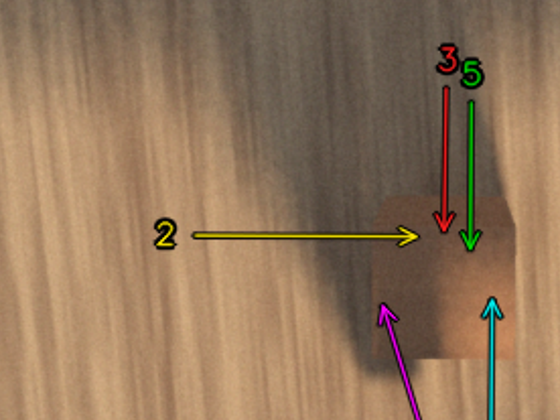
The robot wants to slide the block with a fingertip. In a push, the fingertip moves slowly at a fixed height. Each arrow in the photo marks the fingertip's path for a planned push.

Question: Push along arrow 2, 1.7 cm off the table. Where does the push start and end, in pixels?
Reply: From [194, 235] to [416, 236]

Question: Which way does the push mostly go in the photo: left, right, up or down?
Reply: right

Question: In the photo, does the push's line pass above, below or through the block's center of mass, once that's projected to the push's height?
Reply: Above it

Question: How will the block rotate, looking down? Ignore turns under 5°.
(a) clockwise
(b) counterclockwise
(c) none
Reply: a
